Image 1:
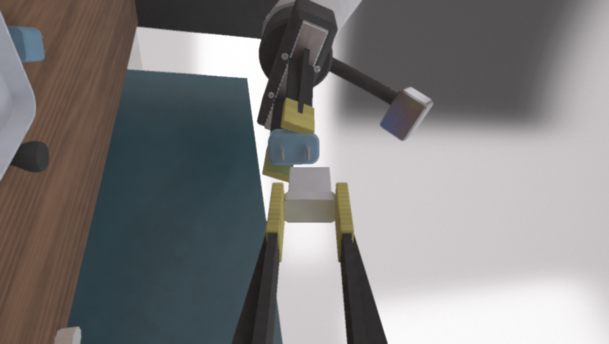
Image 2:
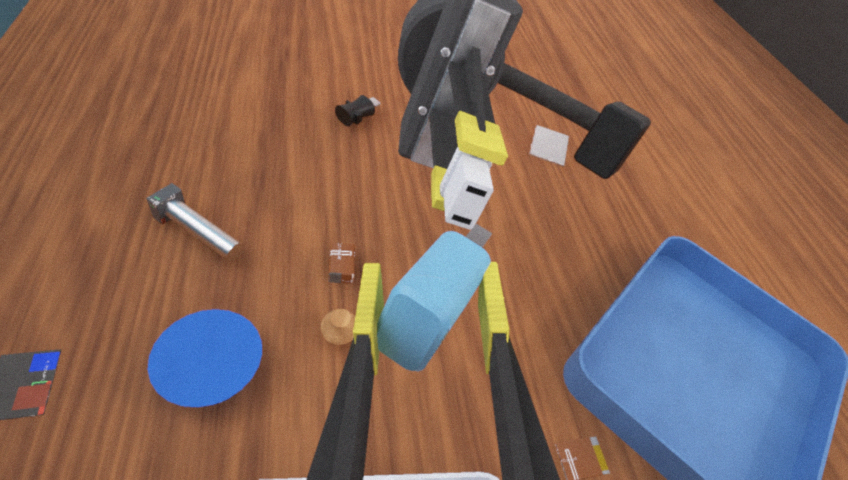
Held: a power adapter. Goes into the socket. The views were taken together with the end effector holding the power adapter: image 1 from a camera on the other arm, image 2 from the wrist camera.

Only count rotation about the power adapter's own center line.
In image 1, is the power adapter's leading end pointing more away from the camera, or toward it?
Toward

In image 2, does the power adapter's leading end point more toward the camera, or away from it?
Away

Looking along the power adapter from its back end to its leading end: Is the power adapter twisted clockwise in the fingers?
Yes
